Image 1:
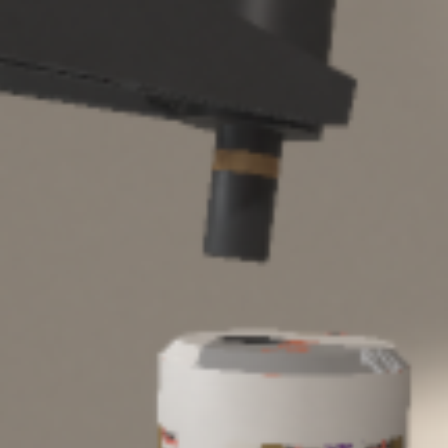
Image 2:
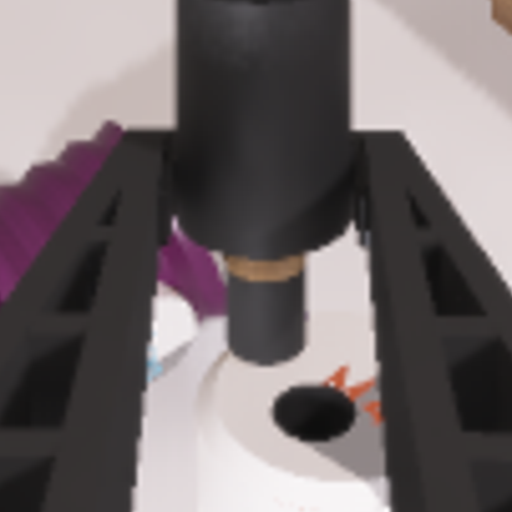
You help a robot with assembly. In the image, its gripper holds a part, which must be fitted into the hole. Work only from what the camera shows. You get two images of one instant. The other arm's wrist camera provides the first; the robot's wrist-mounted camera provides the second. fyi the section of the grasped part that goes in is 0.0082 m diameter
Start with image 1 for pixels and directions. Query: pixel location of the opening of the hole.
[252, 339]

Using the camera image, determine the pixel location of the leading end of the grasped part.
[234, 258]

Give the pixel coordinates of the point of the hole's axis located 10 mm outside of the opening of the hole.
[255, 256]

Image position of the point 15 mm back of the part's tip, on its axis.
[250, 135]

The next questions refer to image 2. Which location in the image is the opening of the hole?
[313, 412]

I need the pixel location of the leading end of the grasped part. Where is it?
[266, 343]

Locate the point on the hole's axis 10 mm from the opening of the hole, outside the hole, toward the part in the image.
[315, 340]

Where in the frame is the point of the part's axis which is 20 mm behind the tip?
[264, 174]

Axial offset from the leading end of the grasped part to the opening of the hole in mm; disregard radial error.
9 mm

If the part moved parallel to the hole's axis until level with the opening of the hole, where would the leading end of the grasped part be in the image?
[266, 410]

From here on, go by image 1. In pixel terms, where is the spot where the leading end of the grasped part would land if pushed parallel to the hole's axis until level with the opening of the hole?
[232, 335]

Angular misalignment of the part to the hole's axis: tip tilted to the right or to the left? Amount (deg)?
5 deg left

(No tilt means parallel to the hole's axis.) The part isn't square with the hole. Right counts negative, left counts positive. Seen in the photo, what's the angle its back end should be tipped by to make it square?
5°

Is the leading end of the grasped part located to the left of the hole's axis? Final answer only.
Yes

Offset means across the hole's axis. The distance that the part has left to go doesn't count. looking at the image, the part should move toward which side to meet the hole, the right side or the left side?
the right side

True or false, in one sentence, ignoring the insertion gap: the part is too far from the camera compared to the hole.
True, it is too far from the camera.

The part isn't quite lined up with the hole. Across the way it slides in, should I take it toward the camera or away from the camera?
toward
